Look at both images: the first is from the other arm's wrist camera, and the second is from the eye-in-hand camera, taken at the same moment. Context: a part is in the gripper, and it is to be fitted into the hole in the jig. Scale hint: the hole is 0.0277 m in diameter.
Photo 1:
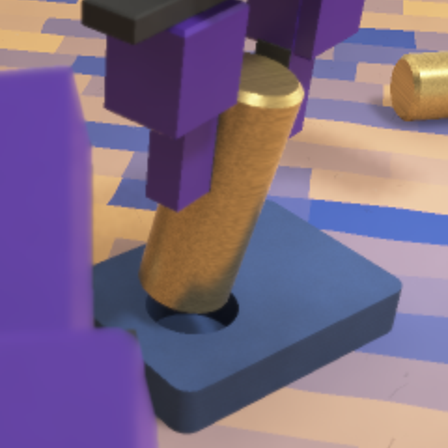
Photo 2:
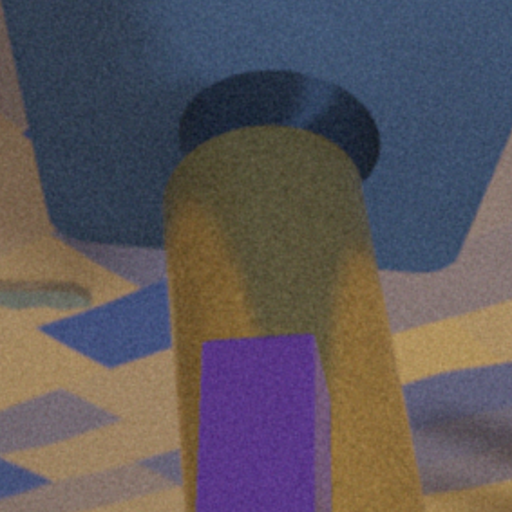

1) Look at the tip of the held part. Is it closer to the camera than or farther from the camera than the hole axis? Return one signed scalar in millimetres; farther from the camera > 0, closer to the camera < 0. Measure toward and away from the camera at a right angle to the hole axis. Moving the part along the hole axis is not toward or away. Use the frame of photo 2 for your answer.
2.5

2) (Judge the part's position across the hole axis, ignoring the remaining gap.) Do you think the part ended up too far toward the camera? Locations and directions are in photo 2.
No

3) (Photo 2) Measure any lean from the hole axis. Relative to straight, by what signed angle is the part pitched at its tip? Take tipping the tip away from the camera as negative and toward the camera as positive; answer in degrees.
-8.1°

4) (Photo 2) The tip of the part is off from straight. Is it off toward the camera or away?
away

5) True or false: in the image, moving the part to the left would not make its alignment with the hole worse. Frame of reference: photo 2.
False

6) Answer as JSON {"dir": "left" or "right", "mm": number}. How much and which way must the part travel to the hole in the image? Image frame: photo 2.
{"dir": "right", "mm": 2.0}

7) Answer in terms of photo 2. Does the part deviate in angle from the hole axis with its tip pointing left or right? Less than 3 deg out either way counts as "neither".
left

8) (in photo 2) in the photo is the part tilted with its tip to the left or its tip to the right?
left
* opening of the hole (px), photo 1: [192, 305]
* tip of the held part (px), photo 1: [182, 287]
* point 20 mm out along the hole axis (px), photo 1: [196, 249]
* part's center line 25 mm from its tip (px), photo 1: [205, 218]
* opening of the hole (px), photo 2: [279, 145]
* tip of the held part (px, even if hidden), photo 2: [261, 195]
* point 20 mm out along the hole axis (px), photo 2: [271, 270]
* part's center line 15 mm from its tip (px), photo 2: [273, 280]
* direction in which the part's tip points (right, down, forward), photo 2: [-0.12, -0.88, 0.45]
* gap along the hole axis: 6.4 mm
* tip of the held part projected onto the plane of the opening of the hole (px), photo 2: [264, 157]
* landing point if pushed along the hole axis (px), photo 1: [181, 305]
